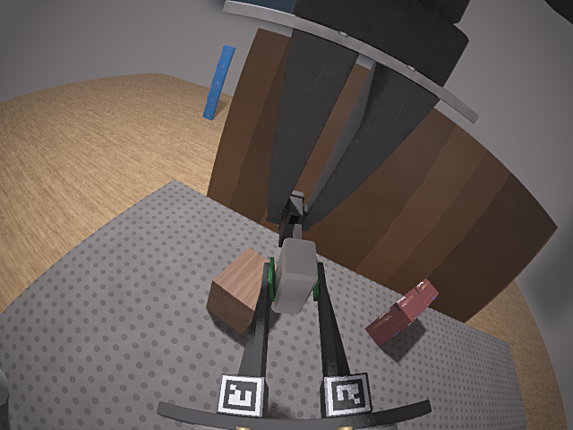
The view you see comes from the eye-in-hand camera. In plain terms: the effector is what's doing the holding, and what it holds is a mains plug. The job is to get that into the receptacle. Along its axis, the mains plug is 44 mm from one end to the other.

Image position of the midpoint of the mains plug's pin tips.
x=293, y=239
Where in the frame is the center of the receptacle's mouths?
x=289, y=232
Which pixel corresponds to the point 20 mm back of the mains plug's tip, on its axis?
x=293, y=263
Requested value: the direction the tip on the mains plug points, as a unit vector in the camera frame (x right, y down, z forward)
[0.03, -0.64, 0.77]
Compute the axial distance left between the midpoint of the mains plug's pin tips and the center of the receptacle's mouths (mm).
7.4 mm
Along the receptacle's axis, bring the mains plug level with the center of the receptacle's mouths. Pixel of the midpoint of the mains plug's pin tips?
x=293, y=231
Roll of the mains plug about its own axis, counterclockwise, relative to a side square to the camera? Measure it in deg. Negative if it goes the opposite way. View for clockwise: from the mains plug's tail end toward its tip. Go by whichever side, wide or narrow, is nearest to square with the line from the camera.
-12
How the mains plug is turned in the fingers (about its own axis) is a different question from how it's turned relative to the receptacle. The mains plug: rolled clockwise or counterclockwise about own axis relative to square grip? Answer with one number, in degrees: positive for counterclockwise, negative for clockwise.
-13
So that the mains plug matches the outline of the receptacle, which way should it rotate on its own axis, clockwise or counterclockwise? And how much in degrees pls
clockwise, 2 deg
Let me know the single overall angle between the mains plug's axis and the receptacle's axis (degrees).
0 deg
